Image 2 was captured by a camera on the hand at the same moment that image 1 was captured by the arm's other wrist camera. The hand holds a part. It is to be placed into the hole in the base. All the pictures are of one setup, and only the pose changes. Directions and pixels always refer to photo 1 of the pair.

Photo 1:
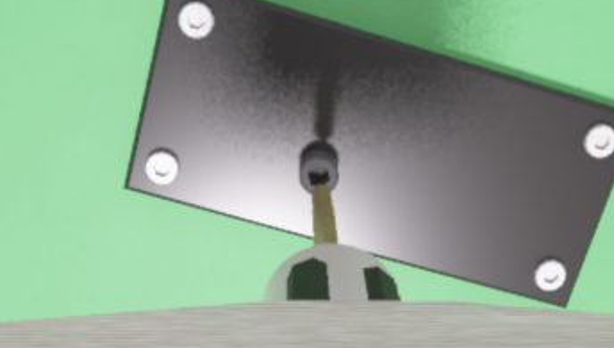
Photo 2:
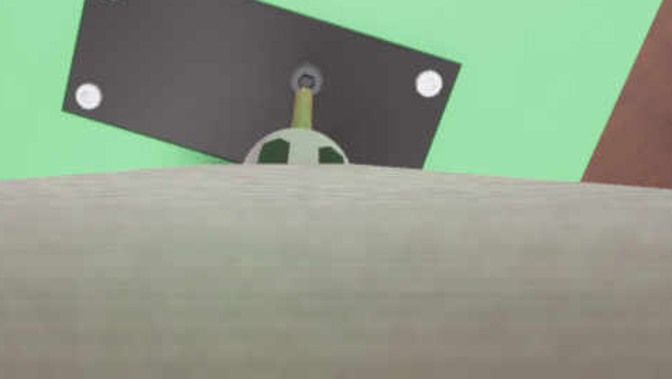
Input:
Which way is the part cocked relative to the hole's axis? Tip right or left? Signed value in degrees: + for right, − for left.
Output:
0
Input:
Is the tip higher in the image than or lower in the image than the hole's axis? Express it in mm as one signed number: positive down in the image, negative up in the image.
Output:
0.0
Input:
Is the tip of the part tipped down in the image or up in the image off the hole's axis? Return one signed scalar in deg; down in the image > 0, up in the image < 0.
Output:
0
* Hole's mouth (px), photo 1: (318, 176)

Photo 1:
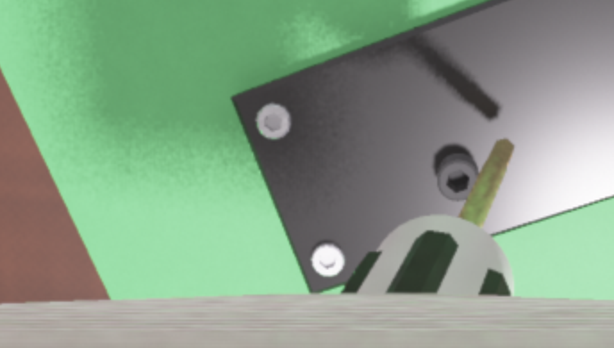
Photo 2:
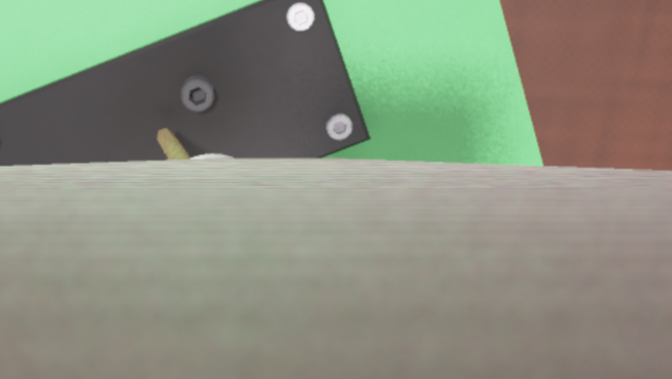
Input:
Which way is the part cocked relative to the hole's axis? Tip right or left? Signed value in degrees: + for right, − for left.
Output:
9
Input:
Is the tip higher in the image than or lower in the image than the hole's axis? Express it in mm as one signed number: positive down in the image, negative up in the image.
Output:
-6.4
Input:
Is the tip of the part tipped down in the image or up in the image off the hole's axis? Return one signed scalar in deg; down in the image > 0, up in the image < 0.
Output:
-3
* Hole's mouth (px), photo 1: (458, 181)
